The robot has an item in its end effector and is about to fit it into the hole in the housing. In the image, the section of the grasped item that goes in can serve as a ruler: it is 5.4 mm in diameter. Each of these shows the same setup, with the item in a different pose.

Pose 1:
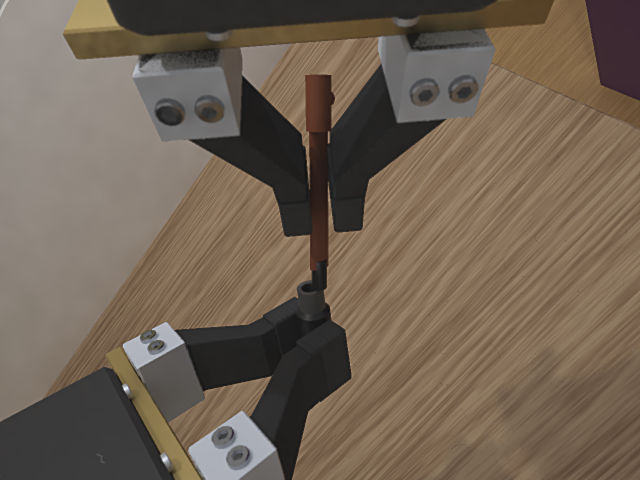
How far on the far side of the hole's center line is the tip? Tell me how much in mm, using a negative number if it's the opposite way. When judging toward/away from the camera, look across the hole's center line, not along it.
-3.2
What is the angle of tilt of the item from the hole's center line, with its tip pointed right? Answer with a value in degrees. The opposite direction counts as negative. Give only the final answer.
-6
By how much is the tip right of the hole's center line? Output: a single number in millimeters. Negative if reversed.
3.3
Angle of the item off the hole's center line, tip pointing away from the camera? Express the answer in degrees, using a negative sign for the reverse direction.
-8
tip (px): [319, 287]

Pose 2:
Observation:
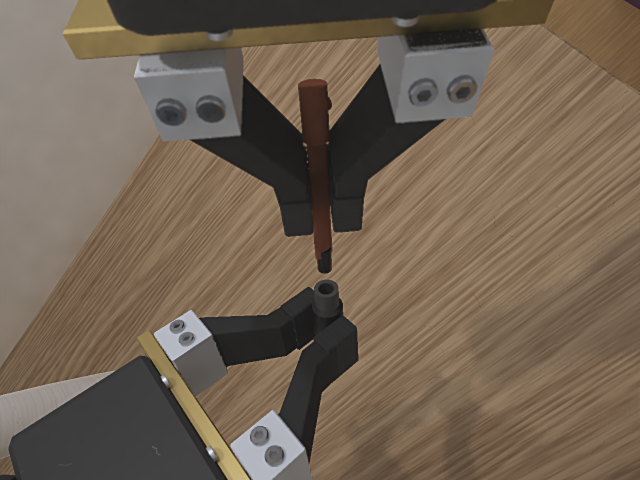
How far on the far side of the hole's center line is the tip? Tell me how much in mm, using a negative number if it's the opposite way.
0.0
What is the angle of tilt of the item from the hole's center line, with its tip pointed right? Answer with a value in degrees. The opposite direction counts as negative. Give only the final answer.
0
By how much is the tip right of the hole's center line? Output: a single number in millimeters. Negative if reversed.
0.0
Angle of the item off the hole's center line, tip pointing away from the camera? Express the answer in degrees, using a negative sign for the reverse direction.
0
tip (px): [324, 268]

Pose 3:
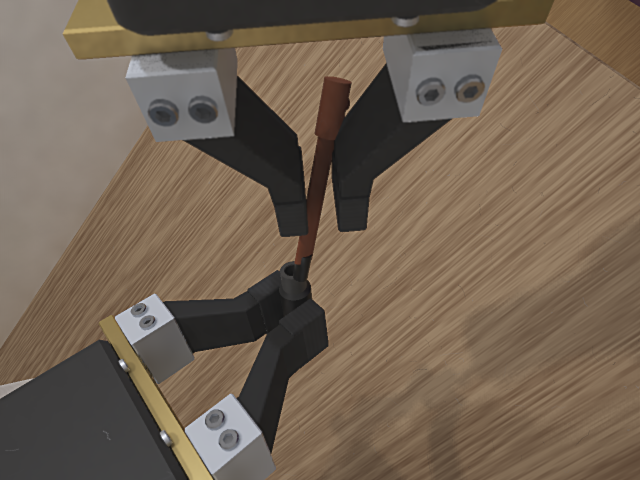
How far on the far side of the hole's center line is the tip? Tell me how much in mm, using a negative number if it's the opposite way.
-6.4
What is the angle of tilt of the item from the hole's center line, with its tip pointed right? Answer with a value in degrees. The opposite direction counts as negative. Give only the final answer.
-15
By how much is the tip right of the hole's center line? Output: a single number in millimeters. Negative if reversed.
2.4
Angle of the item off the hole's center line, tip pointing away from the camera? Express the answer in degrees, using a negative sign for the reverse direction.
-9
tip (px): [300, 277]

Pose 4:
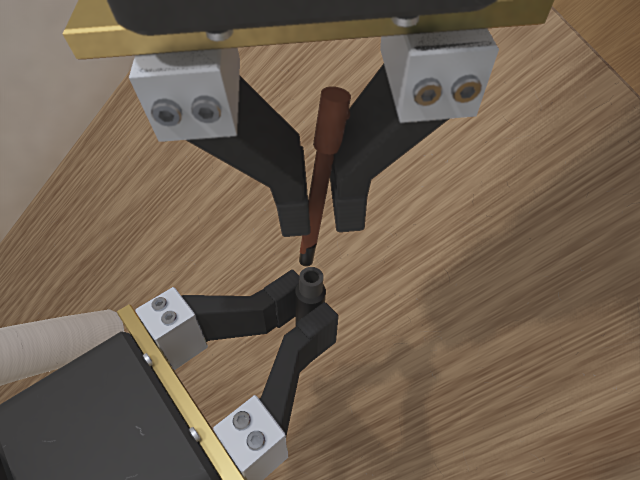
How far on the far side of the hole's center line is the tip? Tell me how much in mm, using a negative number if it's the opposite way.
0.4
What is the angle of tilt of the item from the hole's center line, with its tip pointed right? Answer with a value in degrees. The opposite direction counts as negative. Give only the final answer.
-5
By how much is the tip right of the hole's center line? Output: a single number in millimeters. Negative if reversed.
-2.4
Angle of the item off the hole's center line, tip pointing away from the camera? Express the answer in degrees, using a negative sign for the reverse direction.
0
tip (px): [305, 261]

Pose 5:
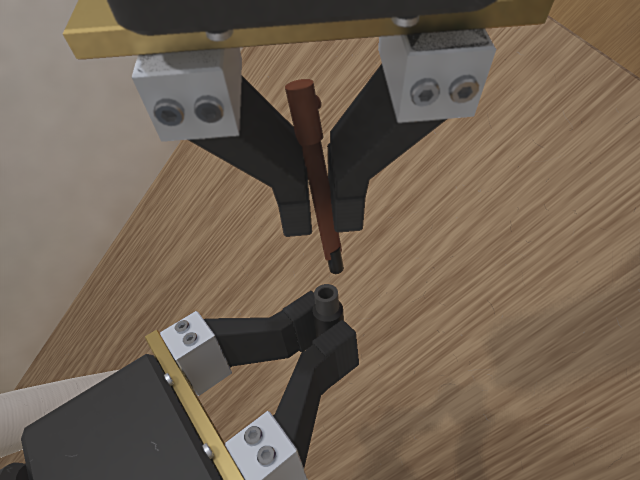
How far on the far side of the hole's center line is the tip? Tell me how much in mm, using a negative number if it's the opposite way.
-1.6
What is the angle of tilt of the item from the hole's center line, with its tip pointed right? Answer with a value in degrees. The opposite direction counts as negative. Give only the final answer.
5
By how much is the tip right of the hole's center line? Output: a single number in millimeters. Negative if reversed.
4.9
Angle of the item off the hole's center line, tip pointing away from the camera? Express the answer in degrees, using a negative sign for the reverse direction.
-1
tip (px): [336, 269]
